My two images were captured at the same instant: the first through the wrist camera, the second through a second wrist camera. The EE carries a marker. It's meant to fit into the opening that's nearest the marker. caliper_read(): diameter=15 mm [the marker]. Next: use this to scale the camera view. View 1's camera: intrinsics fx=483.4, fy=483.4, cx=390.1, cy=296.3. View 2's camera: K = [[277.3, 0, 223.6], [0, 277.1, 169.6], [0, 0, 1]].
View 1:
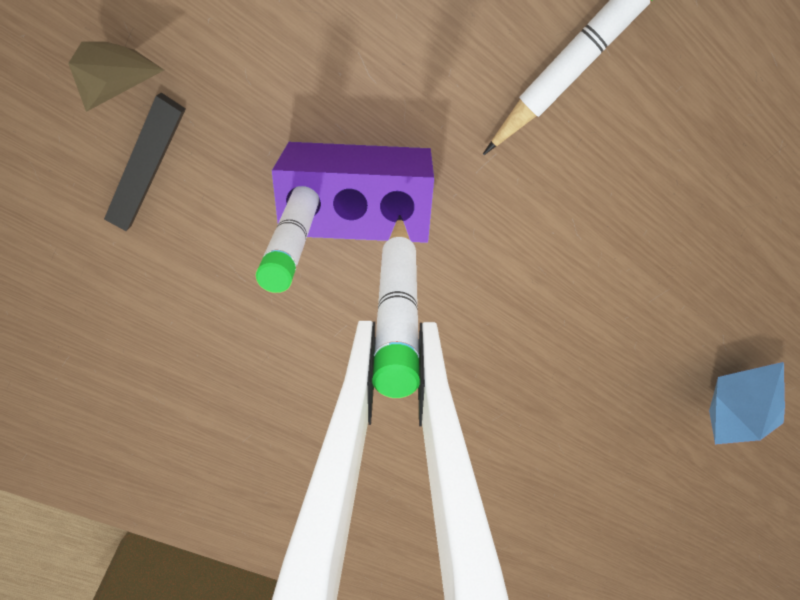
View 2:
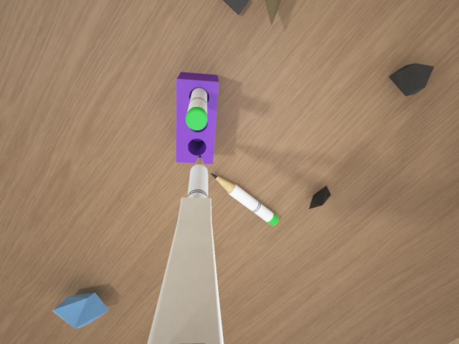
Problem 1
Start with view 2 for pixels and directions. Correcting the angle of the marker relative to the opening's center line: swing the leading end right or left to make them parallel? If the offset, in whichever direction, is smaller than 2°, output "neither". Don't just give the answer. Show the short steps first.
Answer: Leading end at (200, 155)
50 mm back along its center line: (198, 181)
If it were straight, that would be at (198, 181)
The difference has a component of 0.0 px right
At about 1.24 px/mm, that's 0.0 / 1.24 = 0.0 mm
Its back end leans asin(0.0 / 50) = 0° that way
Answer: neither
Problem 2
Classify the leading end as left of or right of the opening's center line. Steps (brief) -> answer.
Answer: Leading end at (200, 155), opening at (197, 147)
Gap along the axis ≈ 17.8 mm
Pushed straight in, it lands at (200, 148)
Its miss has a component of 3.5 px right
Scale that way ≈ 0.98 px/mm
Offset = 3.5 / 0.98 = 3.6 mm
Answer: Right
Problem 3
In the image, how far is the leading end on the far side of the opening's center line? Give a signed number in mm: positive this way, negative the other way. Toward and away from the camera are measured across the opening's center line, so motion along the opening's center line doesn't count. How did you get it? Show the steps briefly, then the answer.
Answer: View 2: leading end at (200, 155), opening at (197, 147)
View 1: leading end at (399, 216), opening at (397, 206)
Let g be the gap along the axis, d the offset away from view 2's camera, and s the offset to the right in view 2
s ≈ 3.5 mm
In view 2 it looks 8.0 mm out along the axis: 0.38 g + 0.92 d - 0.02 s = 8.0
In view 1 it looks 4.6 mm out along the axis: 0.44 g + 0.03 d - 0.9 s = 4.6
Solving: g = 17.5 mm, d = 1.5 mm
Answer: 1.5
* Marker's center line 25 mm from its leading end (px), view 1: (399, 240)
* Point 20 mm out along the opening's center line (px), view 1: (396, 224)
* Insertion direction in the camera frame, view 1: [0.03, -0.59, 0.81]
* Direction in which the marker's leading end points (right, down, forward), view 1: [0.03, -0.59, 0.81]
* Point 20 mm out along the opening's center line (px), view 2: (196, 155)
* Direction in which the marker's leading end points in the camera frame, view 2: [-0.05, -0.45, 0.89]
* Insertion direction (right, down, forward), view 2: [-0.05, -0.45, 0.89]
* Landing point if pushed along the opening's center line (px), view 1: (400, 201)
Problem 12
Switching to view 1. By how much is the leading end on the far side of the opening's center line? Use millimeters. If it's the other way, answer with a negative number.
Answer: -3.5
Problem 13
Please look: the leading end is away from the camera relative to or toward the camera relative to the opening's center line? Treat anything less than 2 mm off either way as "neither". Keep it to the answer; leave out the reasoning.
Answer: Toward
